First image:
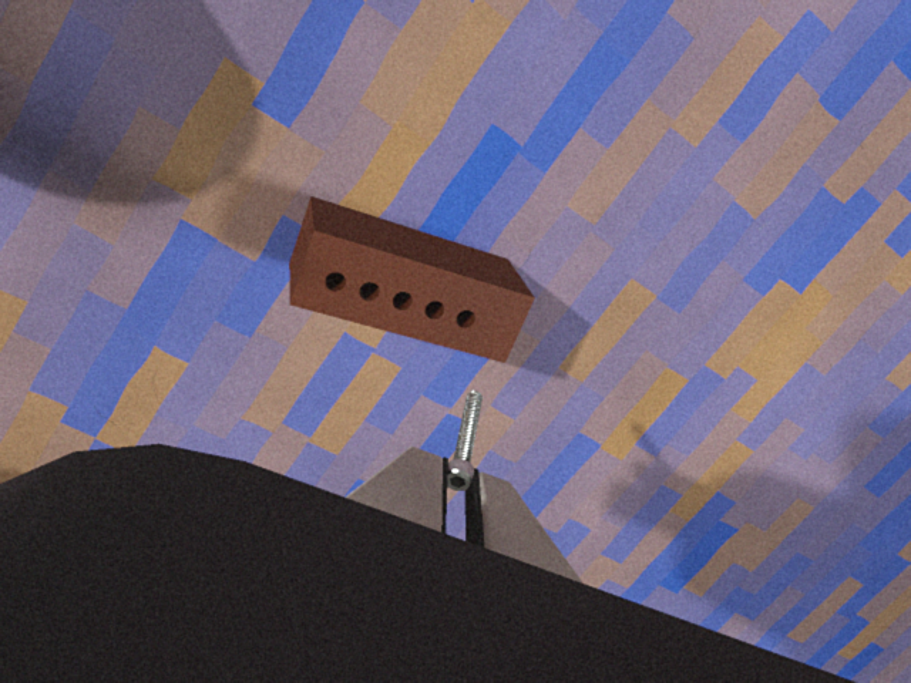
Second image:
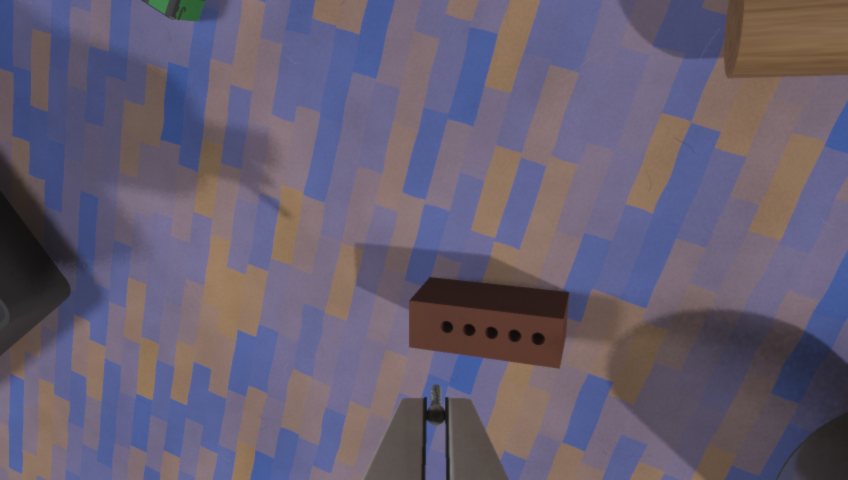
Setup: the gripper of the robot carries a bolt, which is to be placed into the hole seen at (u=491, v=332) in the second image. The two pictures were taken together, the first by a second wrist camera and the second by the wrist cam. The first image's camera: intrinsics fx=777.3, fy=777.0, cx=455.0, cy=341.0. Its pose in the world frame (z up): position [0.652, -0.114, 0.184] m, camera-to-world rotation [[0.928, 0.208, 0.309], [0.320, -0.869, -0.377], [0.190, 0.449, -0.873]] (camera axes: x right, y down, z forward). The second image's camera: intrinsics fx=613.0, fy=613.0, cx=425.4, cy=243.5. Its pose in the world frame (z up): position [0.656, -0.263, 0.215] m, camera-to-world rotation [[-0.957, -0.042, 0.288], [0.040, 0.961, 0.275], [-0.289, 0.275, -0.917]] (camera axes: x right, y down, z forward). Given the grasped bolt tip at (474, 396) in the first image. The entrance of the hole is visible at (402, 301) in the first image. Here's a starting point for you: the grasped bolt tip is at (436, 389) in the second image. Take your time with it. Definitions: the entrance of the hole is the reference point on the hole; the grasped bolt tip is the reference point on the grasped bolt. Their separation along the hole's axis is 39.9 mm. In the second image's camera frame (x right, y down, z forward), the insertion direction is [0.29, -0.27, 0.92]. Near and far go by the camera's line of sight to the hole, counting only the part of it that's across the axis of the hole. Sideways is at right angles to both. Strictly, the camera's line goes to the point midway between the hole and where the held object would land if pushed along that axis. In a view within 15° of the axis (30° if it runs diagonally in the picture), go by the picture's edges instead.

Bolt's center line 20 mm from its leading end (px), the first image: (459, 471)
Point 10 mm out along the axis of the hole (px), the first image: (408, 319)
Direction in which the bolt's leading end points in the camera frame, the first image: [0.14, -0.54, 0.83]
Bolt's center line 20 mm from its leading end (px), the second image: (436, 413)
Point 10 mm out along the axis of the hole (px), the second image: (485, 345)
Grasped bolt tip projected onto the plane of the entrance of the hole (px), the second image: (467, 332)
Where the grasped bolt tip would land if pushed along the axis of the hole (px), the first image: (437, 307)
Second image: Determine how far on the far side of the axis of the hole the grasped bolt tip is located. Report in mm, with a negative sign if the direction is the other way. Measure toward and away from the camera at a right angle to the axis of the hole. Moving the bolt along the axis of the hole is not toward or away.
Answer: 4
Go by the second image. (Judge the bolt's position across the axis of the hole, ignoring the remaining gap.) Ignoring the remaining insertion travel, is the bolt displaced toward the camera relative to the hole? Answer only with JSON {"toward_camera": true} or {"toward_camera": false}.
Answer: {"toward_camera": false}
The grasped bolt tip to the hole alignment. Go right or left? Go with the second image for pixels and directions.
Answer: Right
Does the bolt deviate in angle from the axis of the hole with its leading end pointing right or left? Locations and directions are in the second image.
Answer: Left
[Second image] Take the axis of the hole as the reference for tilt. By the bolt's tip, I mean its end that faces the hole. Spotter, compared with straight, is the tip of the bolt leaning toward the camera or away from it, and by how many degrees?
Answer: Away from the camera, 18°
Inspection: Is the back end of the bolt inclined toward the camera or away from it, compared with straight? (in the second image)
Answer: The back end is inclined 18° toward the camera.
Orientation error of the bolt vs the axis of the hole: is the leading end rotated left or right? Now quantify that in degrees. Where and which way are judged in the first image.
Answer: Right, 20 degrees
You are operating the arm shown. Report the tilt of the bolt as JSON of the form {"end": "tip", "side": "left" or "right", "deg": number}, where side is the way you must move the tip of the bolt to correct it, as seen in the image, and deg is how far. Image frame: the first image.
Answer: {"end": "tip", "side": "left", "deg": 20}
